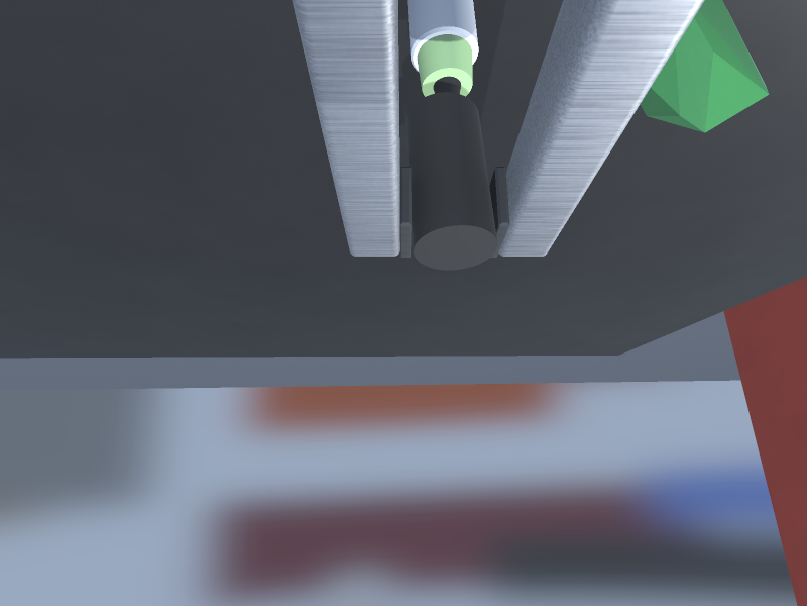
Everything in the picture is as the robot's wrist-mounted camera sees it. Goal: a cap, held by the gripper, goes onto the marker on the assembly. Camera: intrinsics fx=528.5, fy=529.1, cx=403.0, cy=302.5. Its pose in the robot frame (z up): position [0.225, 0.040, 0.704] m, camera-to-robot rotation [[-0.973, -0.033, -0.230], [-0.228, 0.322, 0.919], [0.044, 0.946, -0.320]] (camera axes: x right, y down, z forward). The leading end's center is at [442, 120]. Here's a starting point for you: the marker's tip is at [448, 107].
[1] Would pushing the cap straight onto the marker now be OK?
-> Not yet. Tilt the cap's back end 7 degrees farther from the camera, pivoting on its leading end. Shift the cap 1.7 mm right and 2.3 mm farther from the camera. Then slide it straight on.
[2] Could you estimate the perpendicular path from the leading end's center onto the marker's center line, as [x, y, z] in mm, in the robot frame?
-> [-2.4, 1.6, 0.0]
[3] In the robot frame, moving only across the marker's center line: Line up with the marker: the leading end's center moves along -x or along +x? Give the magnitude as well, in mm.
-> -x, 2.4 mm
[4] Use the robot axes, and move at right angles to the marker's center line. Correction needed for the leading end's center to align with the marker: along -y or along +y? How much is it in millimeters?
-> +y, 1.6 mm
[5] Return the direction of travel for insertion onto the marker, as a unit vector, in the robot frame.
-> [0.00, 0.00, -1.00]
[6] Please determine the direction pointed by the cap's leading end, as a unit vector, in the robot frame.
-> [-0.03, 0.12, -0.99]
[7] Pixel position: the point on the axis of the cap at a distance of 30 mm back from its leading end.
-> [454, 237]
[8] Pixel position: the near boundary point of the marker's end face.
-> [448, 101]
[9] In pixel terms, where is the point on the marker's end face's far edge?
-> [449, 113]
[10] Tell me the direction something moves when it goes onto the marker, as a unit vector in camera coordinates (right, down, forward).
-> [-0.04, -0.95, 0.32]
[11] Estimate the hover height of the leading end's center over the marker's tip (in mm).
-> 5.0 mm
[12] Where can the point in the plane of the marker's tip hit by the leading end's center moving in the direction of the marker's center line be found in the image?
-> [440, 101]
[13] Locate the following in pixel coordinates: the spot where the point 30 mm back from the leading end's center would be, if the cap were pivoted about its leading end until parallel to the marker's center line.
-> [452, 246]
